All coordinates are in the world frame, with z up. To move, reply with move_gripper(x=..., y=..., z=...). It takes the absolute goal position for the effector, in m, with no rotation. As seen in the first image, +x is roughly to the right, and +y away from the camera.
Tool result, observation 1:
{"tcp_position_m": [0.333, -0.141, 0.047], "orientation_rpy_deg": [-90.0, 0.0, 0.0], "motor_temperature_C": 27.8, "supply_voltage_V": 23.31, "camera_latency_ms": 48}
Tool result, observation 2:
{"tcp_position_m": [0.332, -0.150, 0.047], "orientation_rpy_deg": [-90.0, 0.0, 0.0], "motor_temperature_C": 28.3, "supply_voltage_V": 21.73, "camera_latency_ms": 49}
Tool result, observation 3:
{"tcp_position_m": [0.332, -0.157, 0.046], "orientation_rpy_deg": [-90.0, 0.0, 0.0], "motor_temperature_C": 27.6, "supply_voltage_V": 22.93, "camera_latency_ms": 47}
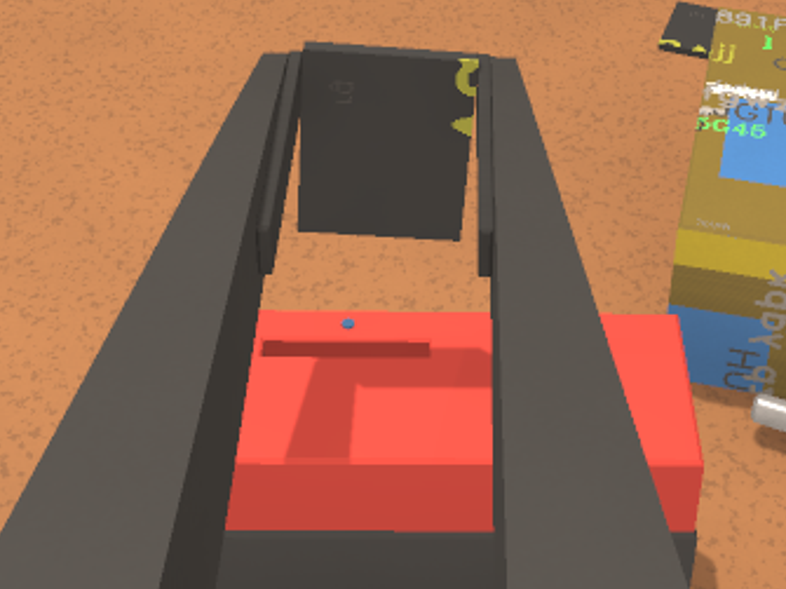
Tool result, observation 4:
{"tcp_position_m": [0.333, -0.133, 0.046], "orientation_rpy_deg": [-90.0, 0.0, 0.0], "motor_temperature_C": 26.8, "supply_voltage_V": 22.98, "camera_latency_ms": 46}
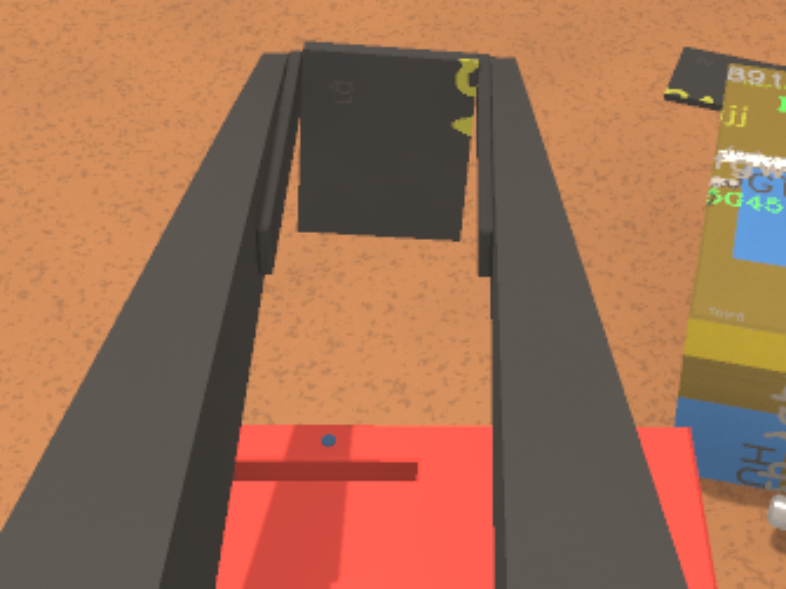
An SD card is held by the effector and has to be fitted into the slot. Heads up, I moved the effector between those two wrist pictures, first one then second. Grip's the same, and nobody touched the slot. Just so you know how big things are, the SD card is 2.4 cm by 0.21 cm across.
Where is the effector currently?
[0.333, -0.133, 0.046]

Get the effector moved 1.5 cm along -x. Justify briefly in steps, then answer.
Now at [0.333, -0.133, 0.046]
Move by [-0.015, 0.000, 0.000]
x: 0.333 - 0.015 = 0.318
y: -0.133 + 0.000 = -0.133
z: 0.046 + 0.000 = 0.046
=> move_gripper(x=0.318, y=-0.133, z=0.046)
